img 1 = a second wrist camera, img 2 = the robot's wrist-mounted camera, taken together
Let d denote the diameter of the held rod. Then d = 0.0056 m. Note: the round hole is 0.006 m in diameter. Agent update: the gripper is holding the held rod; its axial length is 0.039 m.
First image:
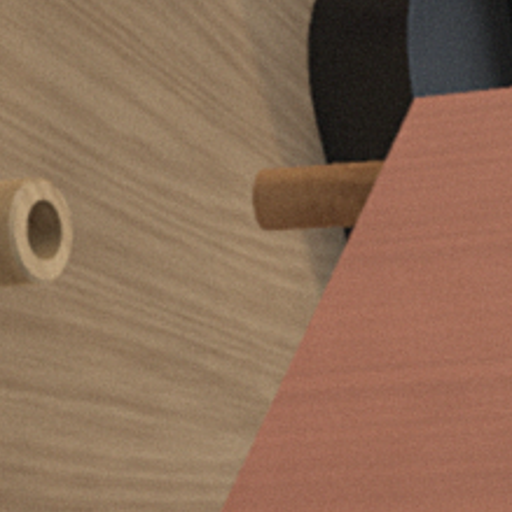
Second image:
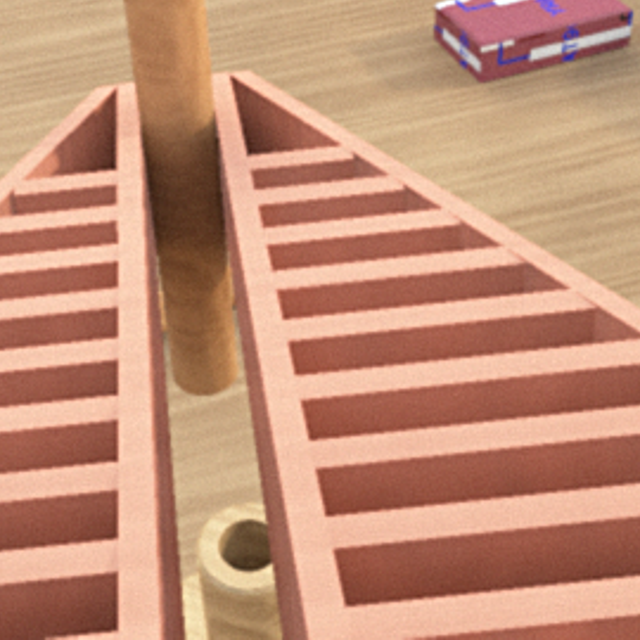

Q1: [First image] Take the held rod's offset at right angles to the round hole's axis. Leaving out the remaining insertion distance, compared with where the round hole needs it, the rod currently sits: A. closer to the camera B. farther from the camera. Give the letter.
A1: A

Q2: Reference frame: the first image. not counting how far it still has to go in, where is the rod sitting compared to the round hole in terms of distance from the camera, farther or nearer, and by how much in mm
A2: nearer, 2 mm

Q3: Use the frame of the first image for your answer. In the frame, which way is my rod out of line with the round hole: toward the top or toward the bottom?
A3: top

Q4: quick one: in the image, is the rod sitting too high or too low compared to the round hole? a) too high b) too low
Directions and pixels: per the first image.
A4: a

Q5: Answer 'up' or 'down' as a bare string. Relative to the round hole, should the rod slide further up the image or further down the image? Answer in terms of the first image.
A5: down
